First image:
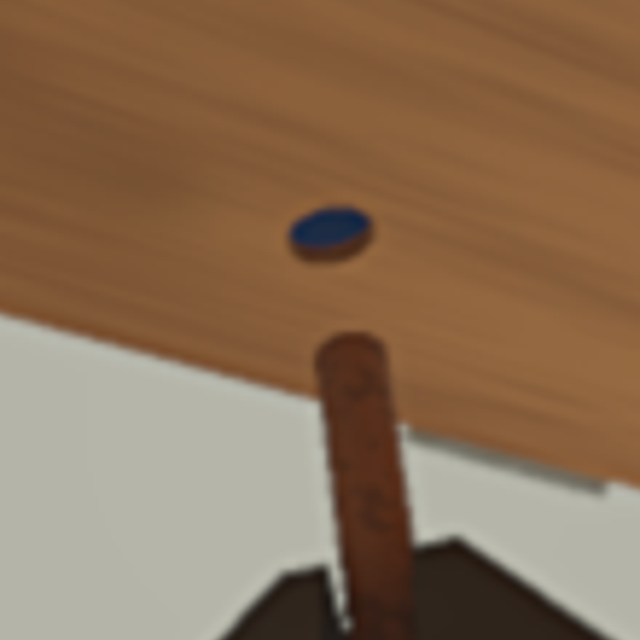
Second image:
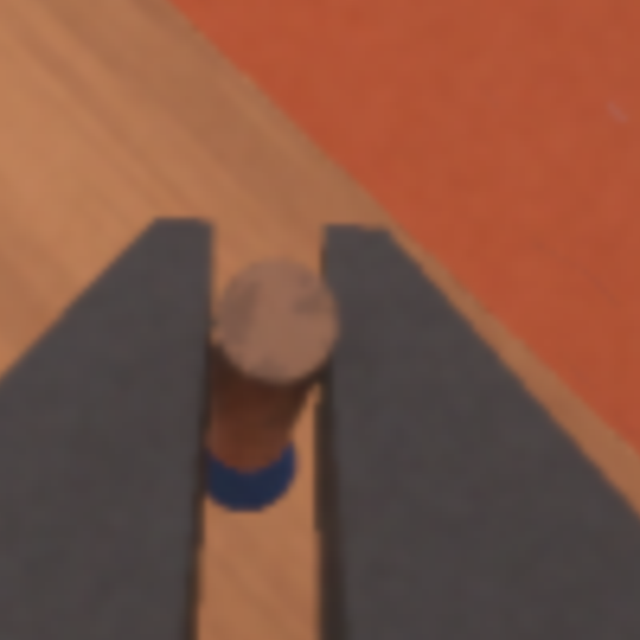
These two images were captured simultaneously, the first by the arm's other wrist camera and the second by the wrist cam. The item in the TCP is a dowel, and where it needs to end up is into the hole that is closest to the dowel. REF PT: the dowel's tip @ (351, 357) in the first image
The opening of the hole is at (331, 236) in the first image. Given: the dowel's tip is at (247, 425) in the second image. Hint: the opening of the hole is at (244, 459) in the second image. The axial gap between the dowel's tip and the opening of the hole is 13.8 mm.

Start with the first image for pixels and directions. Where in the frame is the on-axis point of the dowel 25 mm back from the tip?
(383, 594)

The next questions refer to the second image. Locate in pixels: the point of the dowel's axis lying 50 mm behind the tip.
(275, 322)

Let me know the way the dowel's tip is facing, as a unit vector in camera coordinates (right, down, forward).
[0.01, 0.31, 0.95]

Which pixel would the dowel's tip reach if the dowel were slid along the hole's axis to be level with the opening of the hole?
(247, 475)

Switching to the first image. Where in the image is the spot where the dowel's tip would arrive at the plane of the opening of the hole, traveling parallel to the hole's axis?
(325, 228)

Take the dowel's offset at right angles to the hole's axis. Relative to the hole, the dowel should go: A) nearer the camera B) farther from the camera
B

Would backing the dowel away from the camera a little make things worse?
No

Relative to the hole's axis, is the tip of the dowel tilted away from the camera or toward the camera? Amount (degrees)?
Away, 9°

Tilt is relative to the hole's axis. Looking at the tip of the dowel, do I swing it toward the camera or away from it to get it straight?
Toward

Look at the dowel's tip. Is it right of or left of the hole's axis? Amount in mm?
Left, 0.3 mm

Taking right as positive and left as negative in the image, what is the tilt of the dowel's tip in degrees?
2°

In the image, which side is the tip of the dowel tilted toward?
Right

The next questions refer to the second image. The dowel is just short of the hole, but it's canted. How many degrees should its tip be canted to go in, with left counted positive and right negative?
-2°
